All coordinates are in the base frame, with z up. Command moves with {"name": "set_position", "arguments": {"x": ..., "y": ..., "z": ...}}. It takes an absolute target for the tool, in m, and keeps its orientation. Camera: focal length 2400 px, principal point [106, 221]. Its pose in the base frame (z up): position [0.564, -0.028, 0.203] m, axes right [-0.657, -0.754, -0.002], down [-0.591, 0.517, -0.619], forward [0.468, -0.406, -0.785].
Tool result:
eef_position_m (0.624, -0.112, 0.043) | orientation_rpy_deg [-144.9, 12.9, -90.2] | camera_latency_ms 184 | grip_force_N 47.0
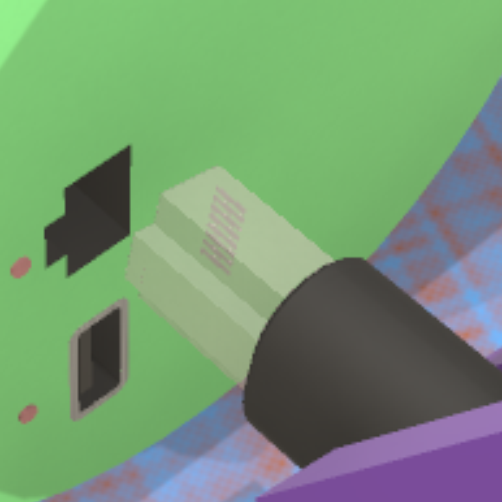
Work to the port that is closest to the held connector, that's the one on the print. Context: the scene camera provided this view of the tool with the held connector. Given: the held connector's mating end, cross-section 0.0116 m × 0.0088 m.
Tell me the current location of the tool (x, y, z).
(0.624, -0.112, 0.043)
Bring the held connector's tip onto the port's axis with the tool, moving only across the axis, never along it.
{"name": "set_position", "arguments": {"x": 0.624, "y": -0.109, "z": 0.041}}
